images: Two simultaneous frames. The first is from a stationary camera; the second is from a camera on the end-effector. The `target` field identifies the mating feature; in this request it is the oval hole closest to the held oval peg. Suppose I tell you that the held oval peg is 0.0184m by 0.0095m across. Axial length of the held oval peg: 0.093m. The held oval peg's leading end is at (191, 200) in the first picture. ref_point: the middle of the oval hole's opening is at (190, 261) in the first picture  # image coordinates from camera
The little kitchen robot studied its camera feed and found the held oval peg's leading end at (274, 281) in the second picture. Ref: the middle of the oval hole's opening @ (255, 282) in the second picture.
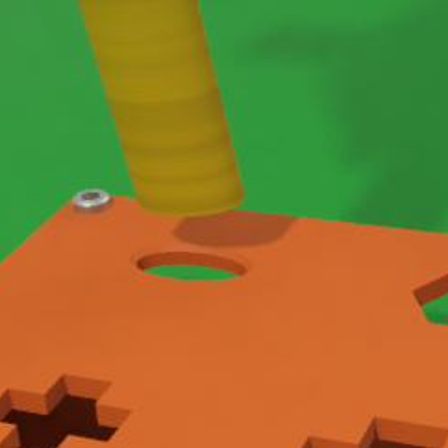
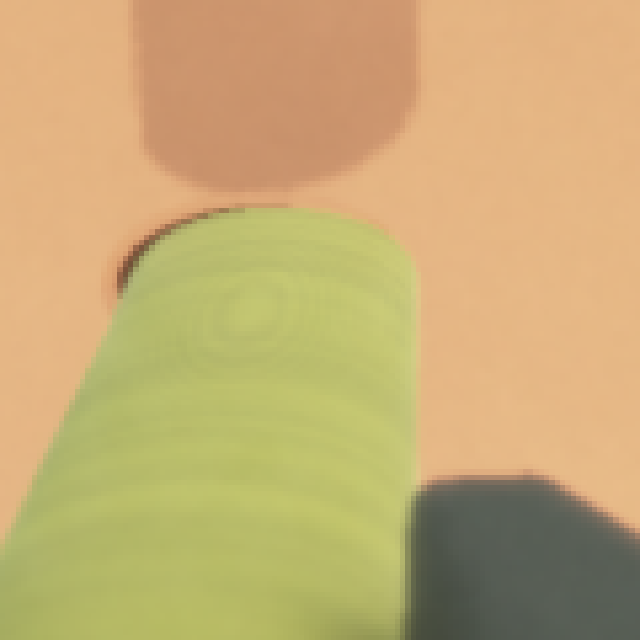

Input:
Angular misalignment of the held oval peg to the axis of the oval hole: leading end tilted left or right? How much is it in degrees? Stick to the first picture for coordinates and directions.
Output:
Right, 9.4°
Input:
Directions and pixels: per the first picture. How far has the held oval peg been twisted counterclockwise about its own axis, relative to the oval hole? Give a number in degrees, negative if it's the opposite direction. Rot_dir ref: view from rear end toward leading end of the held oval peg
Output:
0.0
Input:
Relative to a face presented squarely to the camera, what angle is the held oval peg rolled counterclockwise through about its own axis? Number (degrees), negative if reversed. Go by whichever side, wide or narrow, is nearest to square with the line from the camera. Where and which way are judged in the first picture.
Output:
-30.0
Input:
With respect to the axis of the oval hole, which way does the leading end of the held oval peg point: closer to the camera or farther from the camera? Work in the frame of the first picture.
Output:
Farther
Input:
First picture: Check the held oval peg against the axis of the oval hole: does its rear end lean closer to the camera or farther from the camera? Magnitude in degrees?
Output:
Closer, 4.8°
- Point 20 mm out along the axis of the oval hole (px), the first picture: (181, 145)
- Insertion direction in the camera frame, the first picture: [0.07, 0.82, 0.56]
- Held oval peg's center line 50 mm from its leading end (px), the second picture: (218, 508)
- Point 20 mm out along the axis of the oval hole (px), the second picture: (272, 301)
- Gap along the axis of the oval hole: 10.7 mm
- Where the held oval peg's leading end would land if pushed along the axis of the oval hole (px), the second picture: (265, 272)
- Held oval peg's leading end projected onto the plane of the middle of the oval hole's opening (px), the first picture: (196, 260)
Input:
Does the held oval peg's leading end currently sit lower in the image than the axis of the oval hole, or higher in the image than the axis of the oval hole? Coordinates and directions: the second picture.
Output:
Higher
